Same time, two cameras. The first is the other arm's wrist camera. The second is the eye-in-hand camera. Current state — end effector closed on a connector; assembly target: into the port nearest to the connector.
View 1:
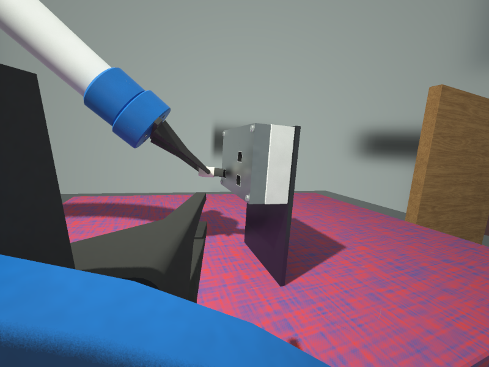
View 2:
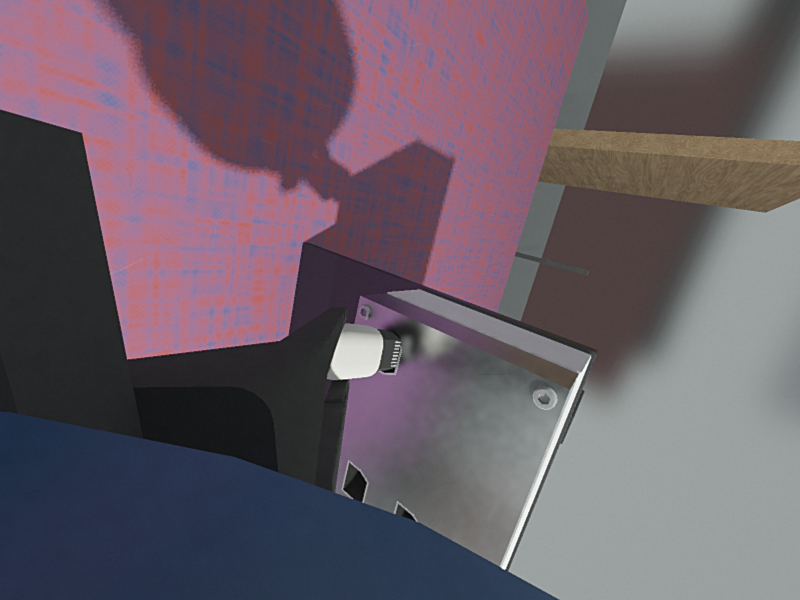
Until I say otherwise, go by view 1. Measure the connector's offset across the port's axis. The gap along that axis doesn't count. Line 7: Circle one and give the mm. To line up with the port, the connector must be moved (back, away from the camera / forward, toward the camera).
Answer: Forward, toward the camera, 2 mm

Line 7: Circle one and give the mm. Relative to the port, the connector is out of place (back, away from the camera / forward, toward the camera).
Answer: Back, away from the camera, 2 mm

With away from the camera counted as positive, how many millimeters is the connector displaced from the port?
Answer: 2 mm

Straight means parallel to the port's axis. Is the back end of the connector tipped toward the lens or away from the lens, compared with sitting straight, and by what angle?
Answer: Away from the lens, 12°

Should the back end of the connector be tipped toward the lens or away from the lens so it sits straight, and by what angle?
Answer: Toward the lens, 12°

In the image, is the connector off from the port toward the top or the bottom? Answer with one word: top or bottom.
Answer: top

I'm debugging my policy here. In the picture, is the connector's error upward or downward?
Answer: Upward

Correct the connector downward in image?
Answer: Yes
